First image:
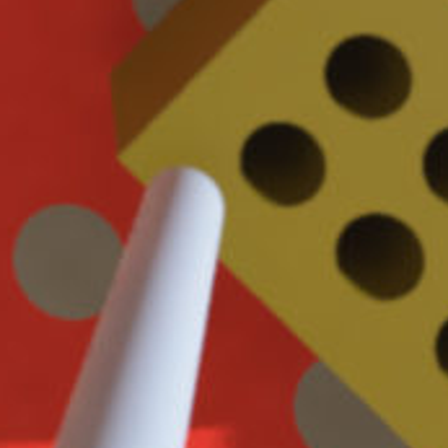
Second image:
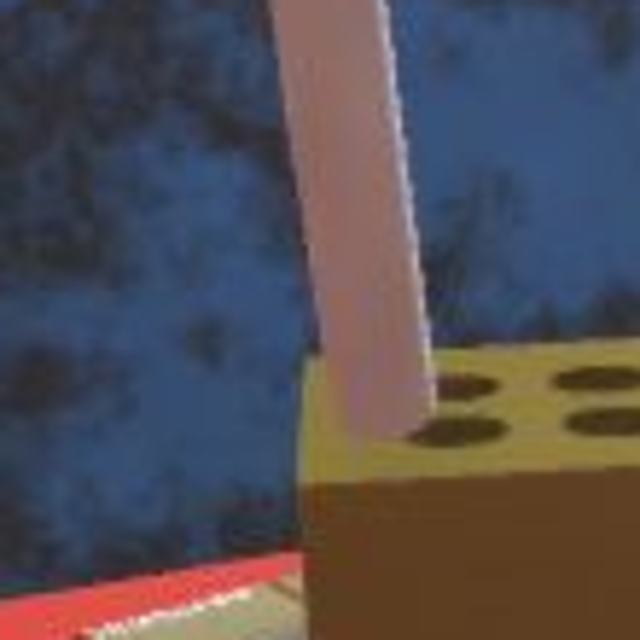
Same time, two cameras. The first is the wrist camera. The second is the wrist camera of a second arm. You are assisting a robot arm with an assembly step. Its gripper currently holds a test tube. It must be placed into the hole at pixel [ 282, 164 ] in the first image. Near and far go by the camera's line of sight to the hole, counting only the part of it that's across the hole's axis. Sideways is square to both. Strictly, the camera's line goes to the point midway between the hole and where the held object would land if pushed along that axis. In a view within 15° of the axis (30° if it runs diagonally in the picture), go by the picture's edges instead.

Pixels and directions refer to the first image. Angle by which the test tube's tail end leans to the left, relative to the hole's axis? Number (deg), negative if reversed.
10

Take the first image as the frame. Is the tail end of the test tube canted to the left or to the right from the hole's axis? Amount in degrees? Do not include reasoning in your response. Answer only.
10° left
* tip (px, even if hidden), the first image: (184, 202)
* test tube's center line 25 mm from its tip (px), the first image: (163, 280)
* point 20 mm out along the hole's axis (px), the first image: (310, 208)
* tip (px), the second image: (386, 418)
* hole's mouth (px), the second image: (454, 431)
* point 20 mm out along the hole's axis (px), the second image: (443, 227)
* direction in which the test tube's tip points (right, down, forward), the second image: [0.11, 0.88, 0.47]
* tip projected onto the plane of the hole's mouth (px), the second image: (389, 470)
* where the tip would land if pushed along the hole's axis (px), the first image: (181, 191)
